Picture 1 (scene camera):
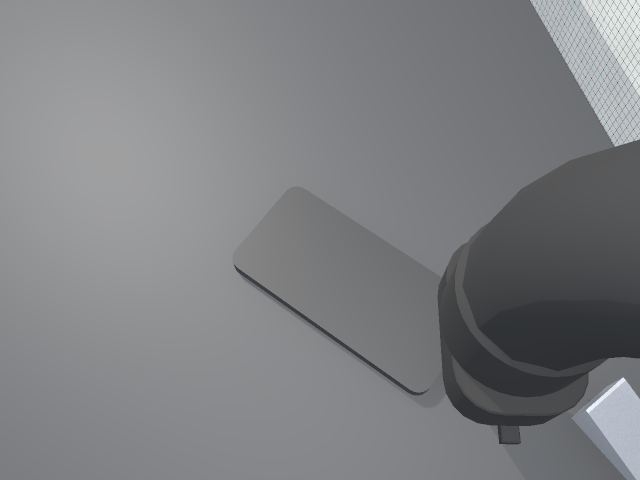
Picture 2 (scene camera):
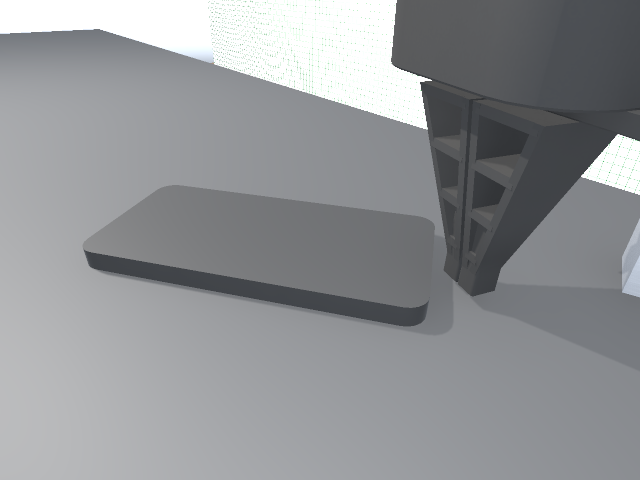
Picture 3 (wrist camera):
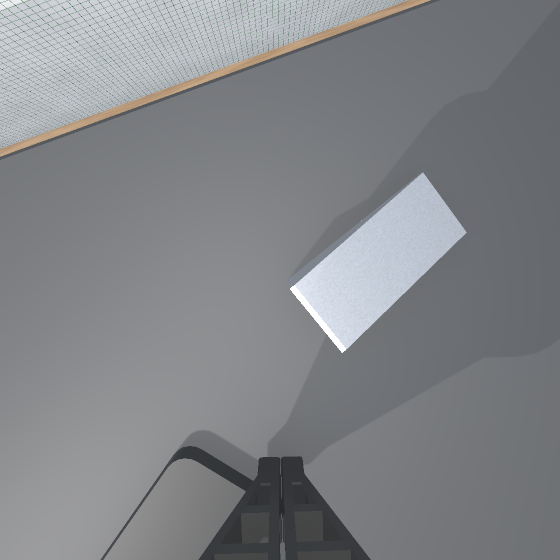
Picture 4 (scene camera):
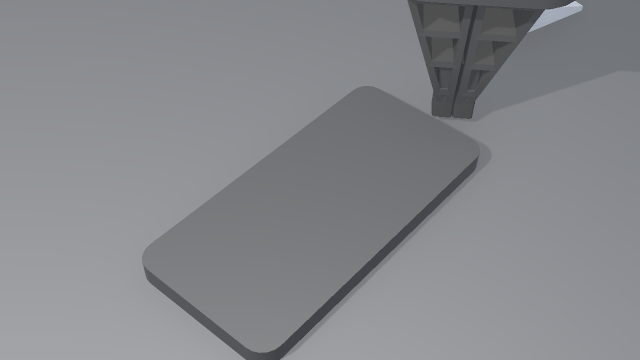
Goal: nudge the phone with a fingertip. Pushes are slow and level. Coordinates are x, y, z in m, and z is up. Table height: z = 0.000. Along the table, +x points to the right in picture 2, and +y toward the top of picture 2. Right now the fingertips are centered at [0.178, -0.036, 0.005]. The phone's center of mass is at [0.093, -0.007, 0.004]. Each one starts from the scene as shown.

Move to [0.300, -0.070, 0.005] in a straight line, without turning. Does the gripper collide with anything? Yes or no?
Yes

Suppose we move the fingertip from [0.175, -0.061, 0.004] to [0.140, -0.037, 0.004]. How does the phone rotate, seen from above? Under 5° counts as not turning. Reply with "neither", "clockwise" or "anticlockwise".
neither

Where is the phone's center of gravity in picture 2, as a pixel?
[267, 240]
